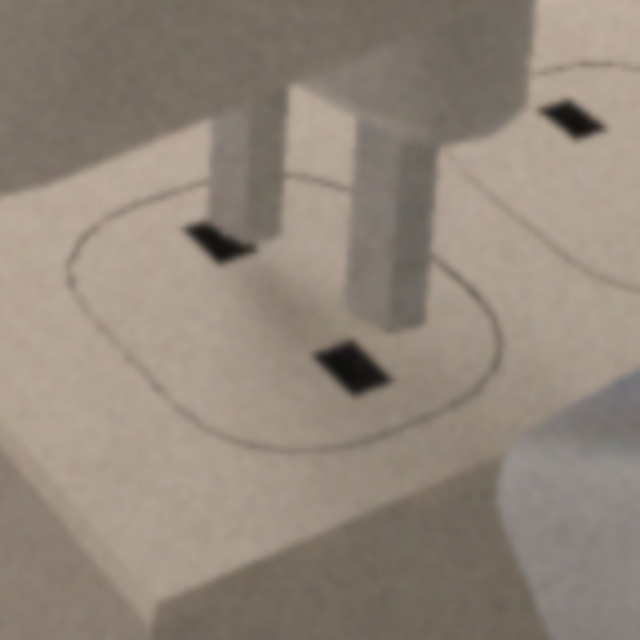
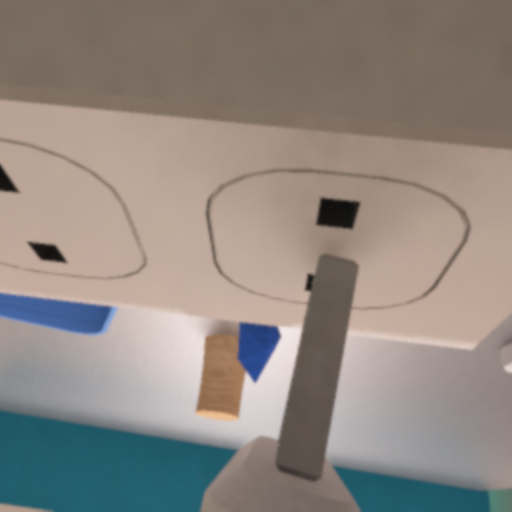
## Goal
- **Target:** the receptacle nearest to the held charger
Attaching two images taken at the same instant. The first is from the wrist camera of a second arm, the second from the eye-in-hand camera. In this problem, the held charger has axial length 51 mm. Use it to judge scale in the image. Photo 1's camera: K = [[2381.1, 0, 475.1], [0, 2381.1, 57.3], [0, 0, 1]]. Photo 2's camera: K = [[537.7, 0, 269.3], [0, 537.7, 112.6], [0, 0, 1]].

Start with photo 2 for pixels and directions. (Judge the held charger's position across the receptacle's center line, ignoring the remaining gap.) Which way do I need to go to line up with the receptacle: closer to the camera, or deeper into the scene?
Deeper into the scene.

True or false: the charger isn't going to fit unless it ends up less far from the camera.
False

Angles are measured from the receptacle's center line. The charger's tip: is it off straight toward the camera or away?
Toward, by 11°.

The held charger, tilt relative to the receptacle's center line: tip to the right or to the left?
right

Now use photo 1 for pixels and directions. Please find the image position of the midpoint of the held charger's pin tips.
(311, 274)

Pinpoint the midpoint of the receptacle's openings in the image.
(283, 301)

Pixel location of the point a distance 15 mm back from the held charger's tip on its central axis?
(321, 113)

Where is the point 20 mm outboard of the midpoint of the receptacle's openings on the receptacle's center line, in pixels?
(294, 115)

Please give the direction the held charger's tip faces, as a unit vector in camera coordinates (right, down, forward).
[-0.08, 0.95, 0.29]

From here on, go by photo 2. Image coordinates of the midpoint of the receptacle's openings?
(328, 253)

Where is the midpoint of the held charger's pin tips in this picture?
(329, 282)

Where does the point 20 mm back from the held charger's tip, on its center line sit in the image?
(291, 470)

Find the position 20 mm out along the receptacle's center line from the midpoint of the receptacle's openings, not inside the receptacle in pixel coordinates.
(320, 421)

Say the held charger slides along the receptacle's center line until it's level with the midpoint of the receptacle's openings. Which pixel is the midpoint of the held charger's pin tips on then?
(331, 240)

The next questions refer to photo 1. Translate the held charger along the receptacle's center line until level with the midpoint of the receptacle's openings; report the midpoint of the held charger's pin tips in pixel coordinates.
(307, 324)
